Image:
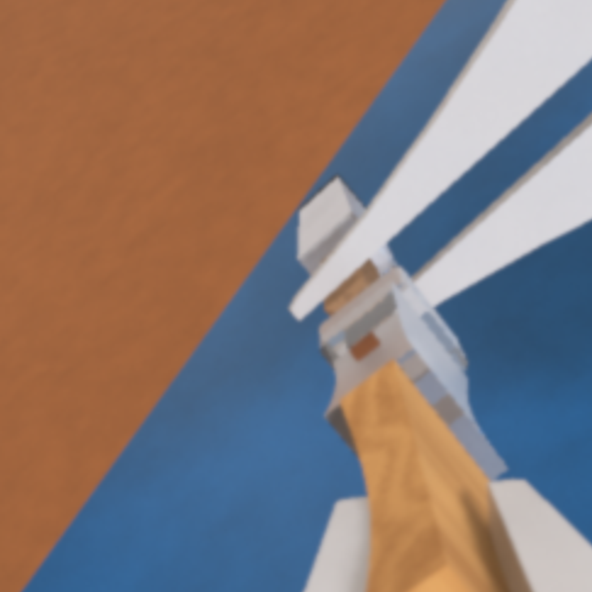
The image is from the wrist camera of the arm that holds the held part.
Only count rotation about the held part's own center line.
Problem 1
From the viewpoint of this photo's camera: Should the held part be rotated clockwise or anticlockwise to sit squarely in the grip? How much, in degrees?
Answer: 31° clockwise

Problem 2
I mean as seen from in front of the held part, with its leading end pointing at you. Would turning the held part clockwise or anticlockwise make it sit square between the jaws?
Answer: anticlockwise

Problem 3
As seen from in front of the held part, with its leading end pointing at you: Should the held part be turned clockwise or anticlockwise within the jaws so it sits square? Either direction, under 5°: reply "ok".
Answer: anticlockwise
